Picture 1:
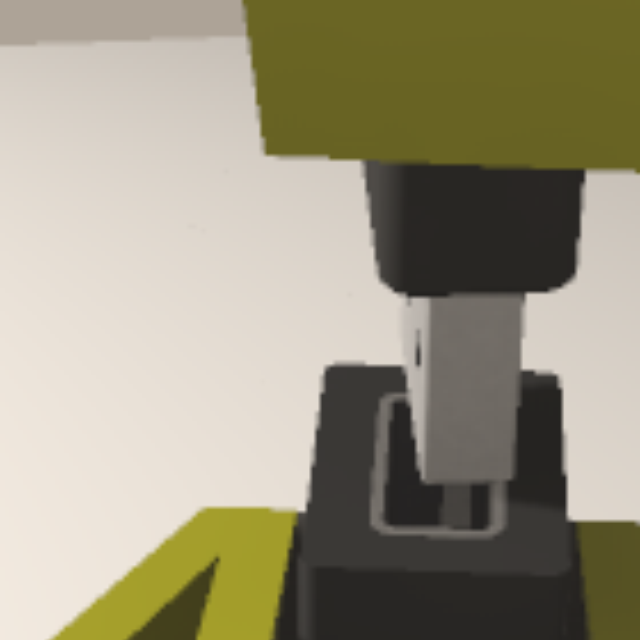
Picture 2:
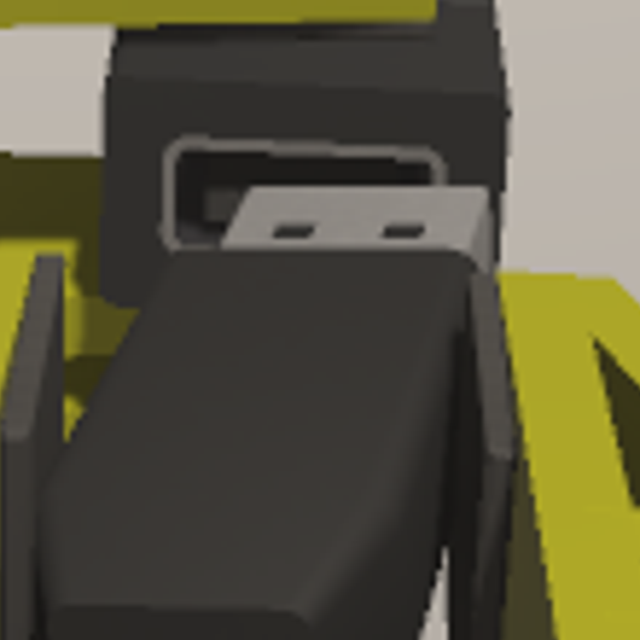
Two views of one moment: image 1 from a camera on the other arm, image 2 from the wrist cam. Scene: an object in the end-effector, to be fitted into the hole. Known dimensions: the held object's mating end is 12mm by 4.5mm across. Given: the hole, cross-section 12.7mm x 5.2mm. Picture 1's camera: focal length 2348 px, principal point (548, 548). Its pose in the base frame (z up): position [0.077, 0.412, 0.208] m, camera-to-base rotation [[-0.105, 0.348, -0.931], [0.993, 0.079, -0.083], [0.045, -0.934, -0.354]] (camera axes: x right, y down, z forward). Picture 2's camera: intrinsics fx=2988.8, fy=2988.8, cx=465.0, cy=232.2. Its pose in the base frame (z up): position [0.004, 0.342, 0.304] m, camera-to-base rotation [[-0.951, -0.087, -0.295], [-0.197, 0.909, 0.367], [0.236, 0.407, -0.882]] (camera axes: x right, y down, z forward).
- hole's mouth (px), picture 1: (439, 462)
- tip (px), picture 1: (454, 407)
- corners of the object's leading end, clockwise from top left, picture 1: (399, 336), (485, 333), (513, 483), (421, 487)
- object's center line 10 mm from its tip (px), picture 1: (461, 243)
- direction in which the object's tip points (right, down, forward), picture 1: [-0.06, 0.74, 0.67]
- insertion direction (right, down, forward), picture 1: [-0.06, 0.85, 0.53]
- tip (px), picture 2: (371, 227)
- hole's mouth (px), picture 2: (302, 202)
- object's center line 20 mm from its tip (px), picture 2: (295, 411)
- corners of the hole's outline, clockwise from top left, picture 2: (176, 148), (433, 159), (427, 254), (173, 243)
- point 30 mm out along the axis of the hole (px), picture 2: (296, 501)
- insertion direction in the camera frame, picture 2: [-0.04, -0.41, 0.91]
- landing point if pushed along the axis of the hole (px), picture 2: (371, 217)
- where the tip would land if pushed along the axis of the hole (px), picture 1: (454, 428)
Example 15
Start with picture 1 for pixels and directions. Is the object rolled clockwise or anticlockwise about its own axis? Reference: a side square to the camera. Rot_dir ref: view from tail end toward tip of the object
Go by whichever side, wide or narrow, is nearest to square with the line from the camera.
anticlockwise
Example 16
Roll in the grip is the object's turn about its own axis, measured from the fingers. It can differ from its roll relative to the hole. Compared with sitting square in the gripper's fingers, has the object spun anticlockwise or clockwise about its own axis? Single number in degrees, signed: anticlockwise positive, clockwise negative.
7.0
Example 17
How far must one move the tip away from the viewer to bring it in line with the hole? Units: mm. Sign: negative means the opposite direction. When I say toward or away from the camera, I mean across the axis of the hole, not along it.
-3
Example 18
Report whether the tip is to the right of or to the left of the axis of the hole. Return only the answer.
right
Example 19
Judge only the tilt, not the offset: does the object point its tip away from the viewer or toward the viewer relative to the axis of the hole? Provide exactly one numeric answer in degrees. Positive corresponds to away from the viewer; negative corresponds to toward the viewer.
10.2
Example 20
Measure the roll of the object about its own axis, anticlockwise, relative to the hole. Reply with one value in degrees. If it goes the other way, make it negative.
7.0
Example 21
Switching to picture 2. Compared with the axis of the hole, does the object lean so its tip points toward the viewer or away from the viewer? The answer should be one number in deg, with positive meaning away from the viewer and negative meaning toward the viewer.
0.5
